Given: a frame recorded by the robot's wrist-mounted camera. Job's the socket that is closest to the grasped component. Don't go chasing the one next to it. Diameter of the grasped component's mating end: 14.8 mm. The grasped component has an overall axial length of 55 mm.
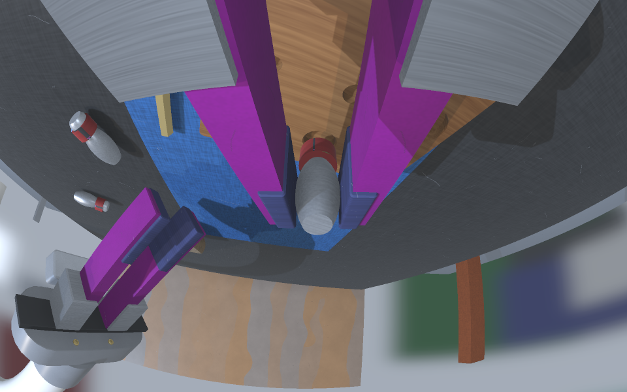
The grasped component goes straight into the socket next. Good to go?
Not yet. Swing the grasped component's tail end 23 degrees away from the camera, pivoting on its tip. Then guide it straight in.
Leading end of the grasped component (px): [318, 147]
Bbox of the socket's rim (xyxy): [303, 131, 335, 151]
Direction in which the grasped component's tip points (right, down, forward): [0.02, -0.66, 0.76]
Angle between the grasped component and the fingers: 61 degrees
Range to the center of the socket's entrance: 14.3 cm
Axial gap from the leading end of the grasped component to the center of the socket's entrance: 4 mm
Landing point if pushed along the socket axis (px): [318, 141]
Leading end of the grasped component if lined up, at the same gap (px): [319, 147]
